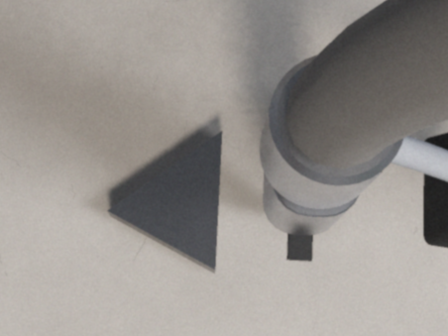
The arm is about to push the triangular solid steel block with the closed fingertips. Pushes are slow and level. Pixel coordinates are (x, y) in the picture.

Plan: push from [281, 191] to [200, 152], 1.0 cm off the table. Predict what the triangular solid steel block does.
It slides, and turns counterclockwise by about 20° (seen from above).
